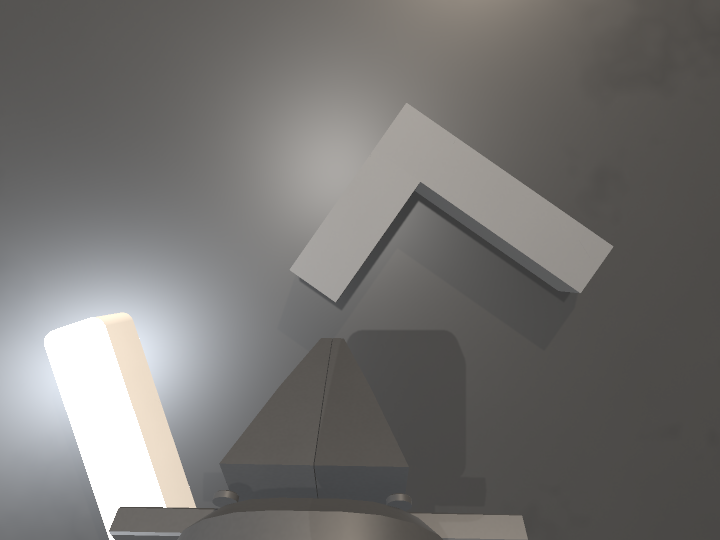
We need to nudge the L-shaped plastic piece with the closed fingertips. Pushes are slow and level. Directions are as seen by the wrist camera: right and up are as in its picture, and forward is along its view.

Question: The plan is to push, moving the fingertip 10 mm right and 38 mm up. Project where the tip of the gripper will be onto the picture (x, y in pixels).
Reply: (364, 236)

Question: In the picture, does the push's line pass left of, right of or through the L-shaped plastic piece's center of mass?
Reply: Left of it

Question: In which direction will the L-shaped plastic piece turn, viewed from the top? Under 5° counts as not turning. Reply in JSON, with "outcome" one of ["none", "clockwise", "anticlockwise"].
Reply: {"outcome": "clockwise"}
